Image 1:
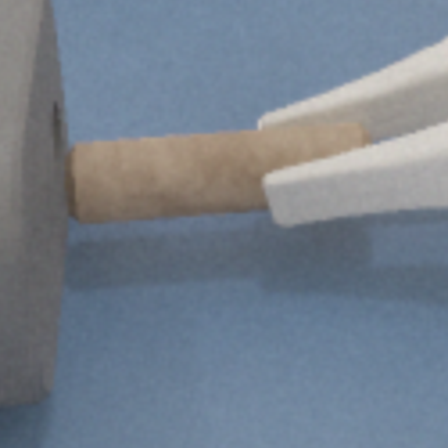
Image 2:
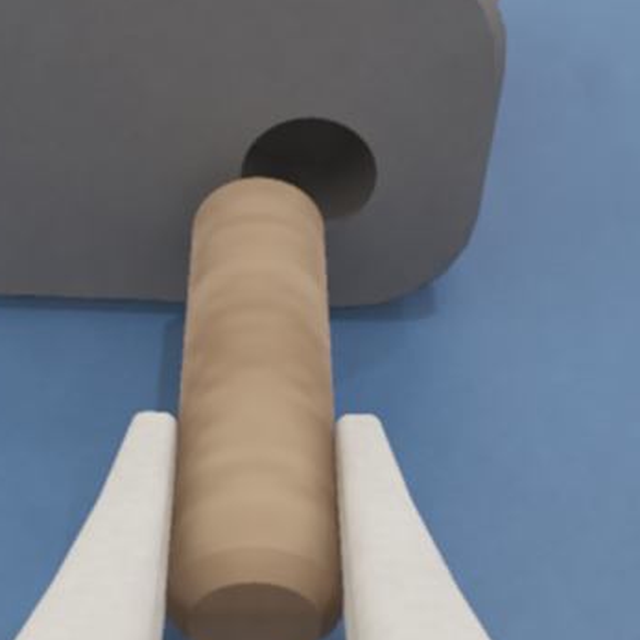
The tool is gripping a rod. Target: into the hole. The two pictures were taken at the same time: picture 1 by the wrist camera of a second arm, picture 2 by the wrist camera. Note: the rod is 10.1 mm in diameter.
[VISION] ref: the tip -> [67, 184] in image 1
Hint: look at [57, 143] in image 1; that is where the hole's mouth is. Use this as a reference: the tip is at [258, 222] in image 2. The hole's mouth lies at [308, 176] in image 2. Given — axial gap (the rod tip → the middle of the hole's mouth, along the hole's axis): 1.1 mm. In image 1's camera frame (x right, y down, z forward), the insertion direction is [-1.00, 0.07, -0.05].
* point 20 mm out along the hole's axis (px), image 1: [215, 131]
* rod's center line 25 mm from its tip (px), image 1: [266, 169]
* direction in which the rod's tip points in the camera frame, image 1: [-1.00, 0.07, -0.05]
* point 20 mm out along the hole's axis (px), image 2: [316, 346]
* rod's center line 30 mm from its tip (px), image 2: [255, 512]
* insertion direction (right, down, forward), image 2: [0.01, -0.63, 0.78]
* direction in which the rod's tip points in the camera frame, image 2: [0.01, -0.63, 0.78]
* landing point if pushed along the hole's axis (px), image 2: [258, 214]
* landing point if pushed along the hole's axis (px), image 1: [59, 185]
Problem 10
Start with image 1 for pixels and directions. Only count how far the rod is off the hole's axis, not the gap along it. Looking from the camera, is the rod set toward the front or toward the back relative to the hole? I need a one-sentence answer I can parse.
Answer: It is set toward the front.
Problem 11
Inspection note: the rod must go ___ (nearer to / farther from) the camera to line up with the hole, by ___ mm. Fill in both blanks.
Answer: Farther from, 1.1 mm
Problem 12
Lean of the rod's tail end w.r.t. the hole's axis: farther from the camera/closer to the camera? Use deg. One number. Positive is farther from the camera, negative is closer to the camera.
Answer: 0.0
